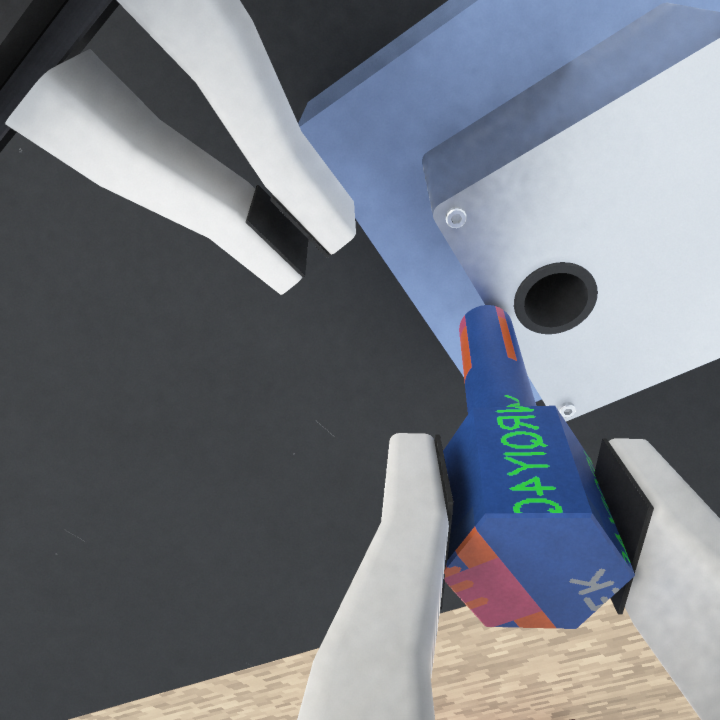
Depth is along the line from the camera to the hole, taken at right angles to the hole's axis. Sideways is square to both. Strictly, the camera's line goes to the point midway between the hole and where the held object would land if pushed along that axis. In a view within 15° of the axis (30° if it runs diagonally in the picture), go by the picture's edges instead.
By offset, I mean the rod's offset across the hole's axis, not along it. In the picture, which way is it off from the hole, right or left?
left

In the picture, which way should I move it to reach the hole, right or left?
right

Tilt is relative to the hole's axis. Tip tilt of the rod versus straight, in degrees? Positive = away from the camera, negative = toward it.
+7°

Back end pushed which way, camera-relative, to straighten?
Away from the camera.
